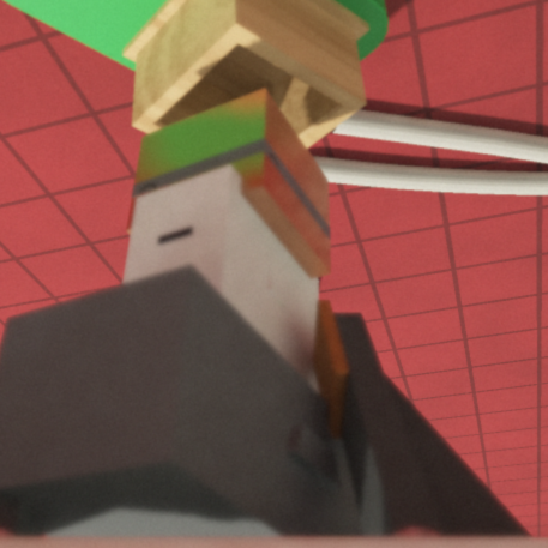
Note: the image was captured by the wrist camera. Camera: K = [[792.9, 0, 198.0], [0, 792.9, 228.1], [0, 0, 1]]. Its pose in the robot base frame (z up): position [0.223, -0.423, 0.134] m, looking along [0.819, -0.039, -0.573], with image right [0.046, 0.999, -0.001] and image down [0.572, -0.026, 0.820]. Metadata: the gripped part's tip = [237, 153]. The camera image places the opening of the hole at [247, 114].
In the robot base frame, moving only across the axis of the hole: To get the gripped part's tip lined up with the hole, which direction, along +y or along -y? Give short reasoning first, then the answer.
Move right ≈ 2.1 mm, along [-0.03, 1.00, 0.00]
Move to the far side ≈ 2.4 mm, along [1.00, 0.03, 0.00]
y: 2.1 × 1.0 + 2.4 × 0.03 = 2.2 mm
Answer: +y
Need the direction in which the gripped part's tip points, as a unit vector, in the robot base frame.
[0.06, 0.07, -1.00]
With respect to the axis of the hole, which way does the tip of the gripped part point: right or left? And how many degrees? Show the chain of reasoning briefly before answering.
Tip at [237, 153]
50 mm back along its center line: [219, 424]
If it were straight, that would be at [246, 433]
The difference has a component of 26.7 px left
At about 7.38 px/mm, that's 26.7 / 7.38 = 3.6 mm
Its rear end leans asin(3.6 / 50) = 4° that way, so its tip points right
Answer: 4 degrees right
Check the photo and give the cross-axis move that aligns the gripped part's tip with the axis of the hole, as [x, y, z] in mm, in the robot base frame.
[2.4, 2.2, 0.0]
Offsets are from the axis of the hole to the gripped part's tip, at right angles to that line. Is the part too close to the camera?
Yes.
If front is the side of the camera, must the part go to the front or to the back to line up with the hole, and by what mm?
To the back, 2.4 mm.
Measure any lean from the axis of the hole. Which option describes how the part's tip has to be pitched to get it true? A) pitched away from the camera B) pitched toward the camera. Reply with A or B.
B
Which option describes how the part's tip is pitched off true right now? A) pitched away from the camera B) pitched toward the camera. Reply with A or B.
A
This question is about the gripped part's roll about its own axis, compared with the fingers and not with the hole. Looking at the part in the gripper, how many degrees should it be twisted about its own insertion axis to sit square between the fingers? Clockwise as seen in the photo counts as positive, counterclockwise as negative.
31°
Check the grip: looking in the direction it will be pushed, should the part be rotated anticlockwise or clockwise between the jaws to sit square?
It should be rotated clockwise between the jaws.
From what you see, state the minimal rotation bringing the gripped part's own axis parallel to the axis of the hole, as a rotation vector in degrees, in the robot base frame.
[-4, 3, 0]
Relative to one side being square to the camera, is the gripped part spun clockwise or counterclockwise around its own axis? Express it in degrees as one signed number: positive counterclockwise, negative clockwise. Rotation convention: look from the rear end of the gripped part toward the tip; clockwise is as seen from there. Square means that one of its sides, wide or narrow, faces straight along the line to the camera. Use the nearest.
32
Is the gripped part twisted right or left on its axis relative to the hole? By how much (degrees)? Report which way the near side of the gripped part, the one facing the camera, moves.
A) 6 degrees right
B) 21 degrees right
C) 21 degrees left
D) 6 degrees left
B
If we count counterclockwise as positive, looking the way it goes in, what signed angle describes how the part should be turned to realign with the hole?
21°
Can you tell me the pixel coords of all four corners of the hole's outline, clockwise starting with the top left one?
[157, 123], [238, 45], [339, 106], [254, 172]
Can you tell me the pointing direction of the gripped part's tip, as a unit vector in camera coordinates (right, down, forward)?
[0.08, -0.78, 0.62]
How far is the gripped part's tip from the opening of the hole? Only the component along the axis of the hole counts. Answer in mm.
11.3 mm
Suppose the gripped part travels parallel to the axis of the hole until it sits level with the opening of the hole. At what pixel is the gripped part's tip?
[235, 106]
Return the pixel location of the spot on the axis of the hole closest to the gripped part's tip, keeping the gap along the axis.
[249, 162]
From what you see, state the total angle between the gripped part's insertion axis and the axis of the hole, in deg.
5
